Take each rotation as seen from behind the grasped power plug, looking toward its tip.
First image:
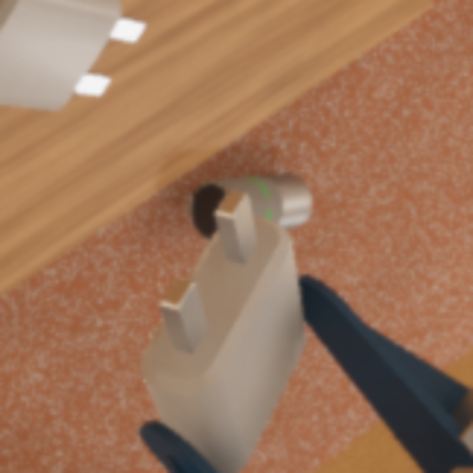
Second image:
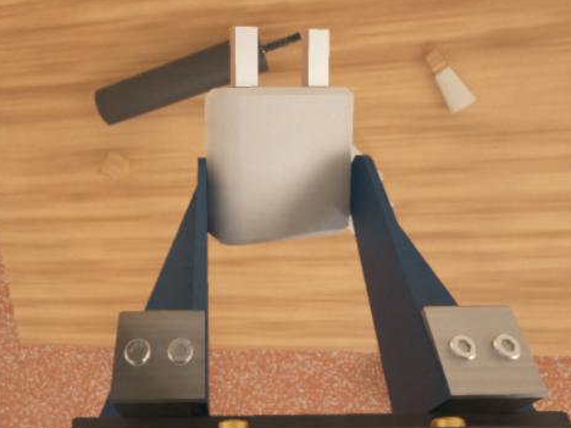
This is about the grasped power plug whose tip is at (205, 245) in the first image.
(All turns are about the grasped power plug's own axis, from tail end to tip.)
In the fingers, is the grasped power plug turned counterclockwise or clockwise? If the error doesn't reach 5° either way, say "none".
Clockwise
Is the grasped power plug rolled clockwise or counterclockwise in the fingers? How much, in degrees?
Clockwise, 18°
